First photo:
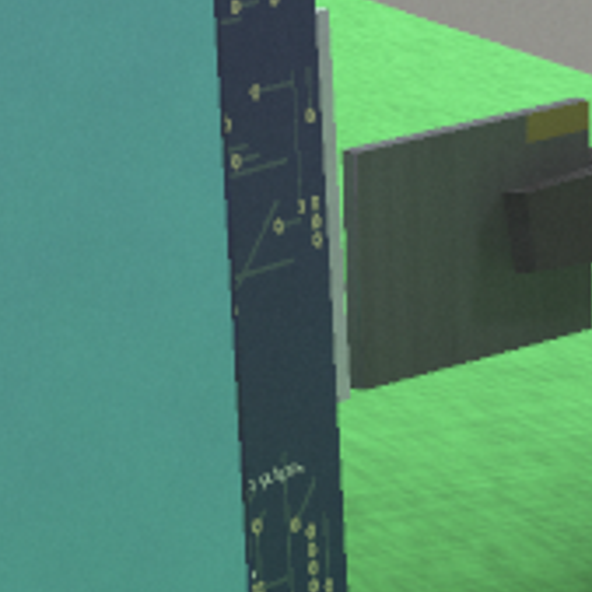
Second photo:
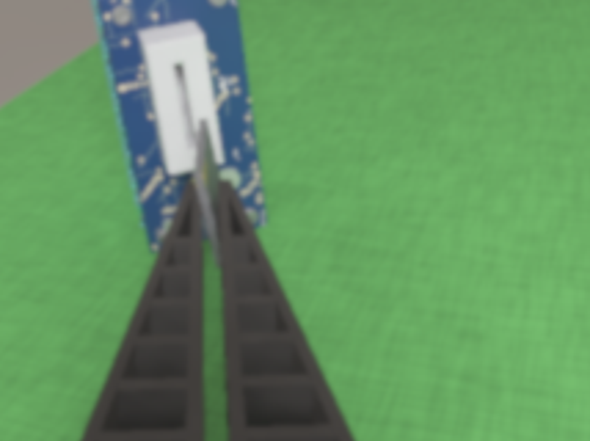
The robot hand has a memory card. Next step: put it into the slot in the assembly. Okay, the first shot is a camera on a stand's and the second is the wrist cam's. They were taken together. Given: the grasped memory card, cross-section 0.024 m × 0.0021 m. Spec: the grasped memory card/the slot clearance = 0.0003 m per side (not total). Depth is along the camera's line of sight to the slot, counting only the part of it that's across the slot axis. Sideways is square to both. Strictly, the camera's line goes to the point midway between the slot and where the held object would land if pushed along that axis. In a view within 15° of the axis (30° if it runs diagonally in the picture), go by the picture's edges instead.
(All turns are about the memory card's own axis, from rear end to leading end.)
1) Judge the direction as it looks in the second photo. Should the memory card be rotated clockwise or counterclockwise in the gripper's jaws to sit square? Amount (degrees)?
11 degrees clockwise
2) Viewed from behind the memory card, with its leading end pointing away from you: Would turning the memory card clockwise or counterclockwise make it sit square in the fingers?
clockwise
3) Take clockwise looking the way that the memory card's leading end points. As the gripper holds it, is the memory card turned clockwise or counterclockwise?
counterclockwise
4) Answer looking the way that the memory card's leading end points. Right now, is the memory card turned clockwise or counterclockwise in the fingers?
counterclockwise
